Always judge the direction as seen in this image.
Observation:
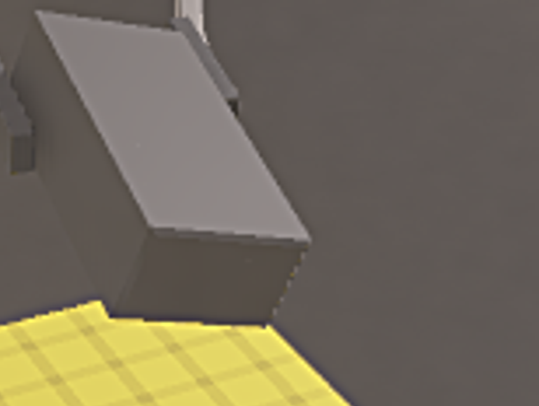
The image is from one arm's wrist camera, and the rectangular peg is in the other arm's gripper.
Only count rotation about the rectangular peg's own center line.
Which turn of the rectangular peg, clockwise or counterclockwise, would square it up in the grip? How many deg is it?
18 degrees counterclockwise
